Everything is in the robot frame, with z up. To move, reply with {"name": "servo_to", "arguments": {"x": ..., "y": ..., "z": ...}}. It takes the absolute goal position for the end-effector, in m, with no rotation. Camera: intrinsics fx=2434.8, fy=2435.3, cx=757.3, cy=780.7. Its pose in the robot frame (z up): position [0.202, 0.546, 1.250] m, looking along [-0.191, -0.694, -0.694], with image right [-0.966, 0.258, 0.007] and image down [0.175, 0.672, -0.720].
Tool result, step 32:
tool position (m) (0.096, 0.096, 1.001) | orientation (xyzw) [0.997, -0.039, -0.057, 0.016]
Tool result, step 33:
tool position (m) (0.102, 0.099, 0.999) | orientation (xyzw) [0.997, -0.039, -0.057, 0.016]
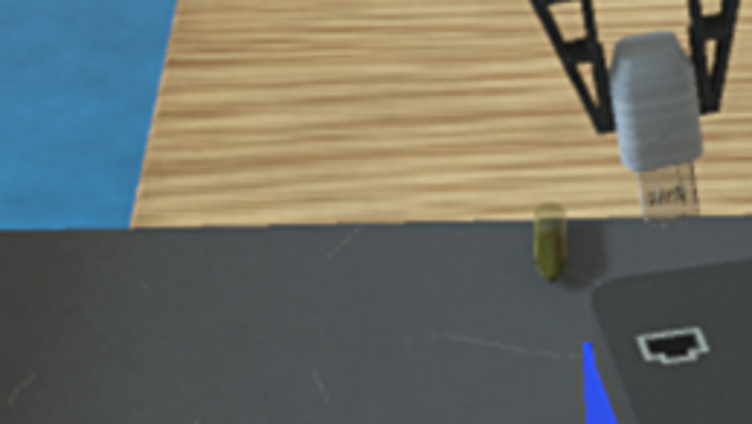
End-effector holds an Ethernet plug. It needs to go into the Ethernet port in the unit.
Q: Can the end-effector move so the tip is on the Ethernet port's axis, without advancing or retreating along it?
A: {"name": "servo_to", "arguments": {"x": 0.102, "y": 0.098, "z": 0.999}}
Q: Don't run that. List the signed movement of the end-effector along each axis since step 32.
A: (0.006, 0.003, -0.002)
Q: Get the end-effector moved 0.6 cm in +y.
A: {"name": "servo_to", "arguments": {"x": 0.102, "y": 0.105, "z": 0.999}}
